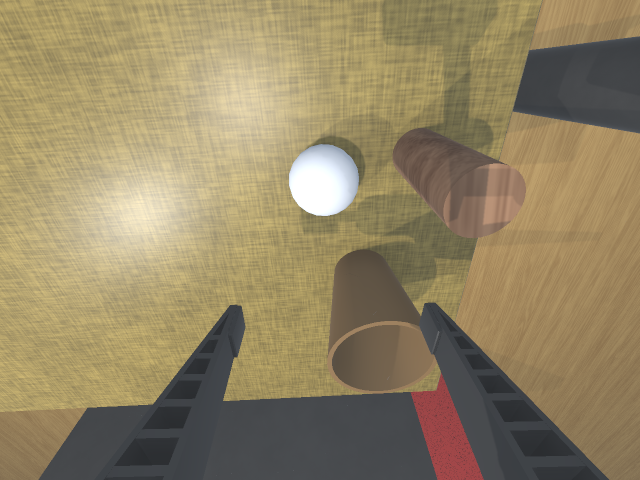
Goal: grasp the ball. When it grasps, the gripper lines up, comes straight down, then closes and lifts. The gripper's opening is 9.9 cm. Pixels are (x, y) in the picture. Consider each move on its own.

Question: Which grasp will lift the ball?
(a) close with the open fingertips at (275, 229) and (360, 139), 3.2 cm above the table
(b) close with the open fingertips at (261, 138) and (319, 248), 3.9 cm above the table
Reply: (a)
